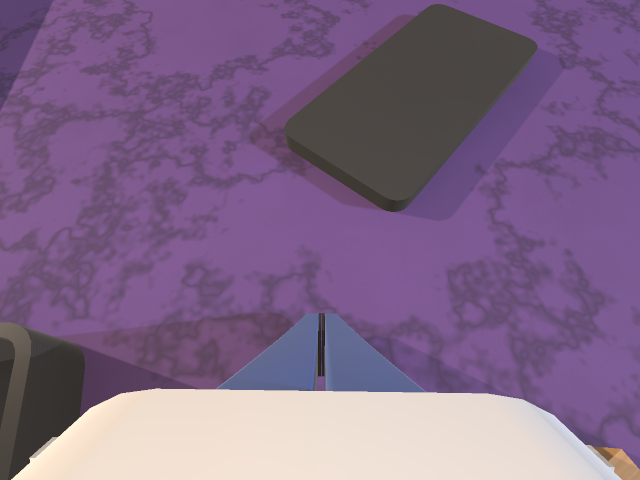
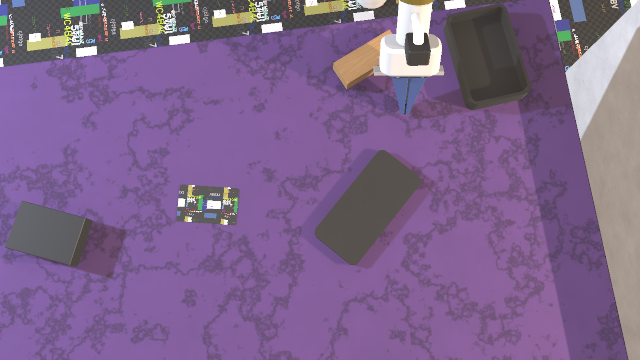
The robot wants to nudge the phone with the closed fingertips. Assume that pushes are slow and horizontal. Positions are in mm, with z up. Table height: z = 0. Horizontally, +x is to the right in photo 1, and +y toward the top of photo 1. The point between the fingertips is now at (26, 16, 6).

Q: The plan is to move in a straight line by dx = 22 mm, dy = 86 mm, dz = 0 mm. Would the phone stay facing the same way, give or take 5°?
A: Yes
